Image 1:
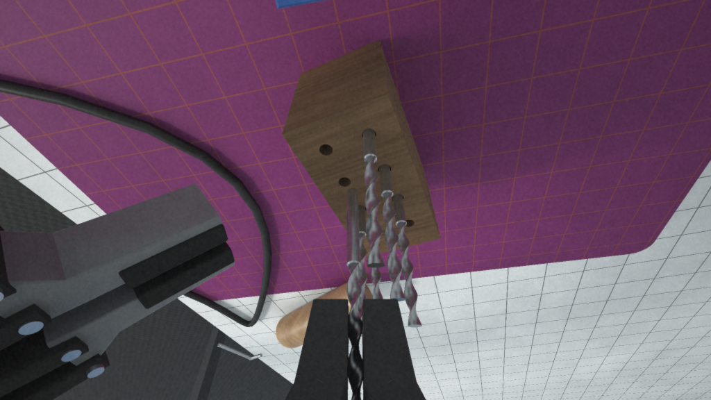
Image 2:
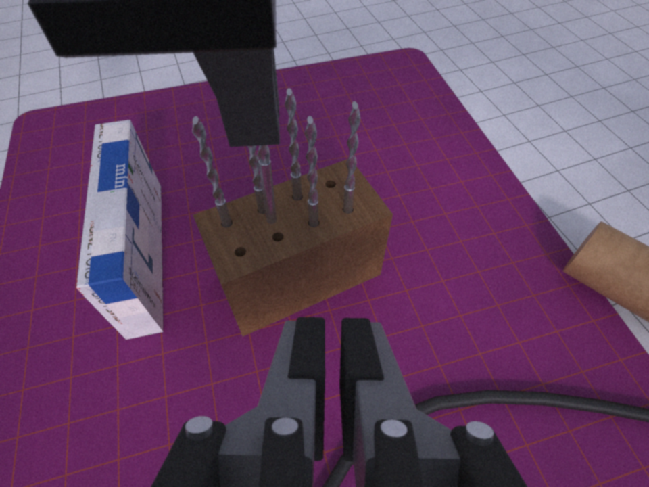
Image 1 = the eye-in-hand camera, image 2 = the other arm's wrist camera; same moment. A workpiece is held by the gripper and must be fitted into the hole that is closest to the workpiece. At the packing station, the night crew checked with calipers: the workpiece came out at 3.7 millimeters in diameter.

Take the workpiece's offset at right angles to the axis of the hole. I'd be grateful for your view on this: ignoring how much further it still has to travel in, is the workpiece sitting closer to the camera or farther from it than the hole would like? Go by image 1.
closer
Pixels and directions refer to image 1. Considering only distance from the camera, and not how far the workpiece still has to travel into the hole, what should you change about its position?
Move it farther from the camera
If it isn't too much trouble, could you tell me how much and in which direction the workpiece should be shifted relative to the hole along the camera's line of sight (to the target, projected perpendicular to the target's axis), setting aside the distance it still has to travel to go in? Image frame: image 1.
2 mm away from the camera
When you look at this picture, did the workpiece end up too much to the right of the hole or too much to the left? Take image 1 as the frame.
right
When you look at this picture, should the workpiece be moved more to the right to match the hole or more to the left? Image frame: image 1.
left
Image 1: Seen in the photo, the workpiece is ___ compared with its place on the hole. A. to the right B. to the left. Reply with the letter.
A
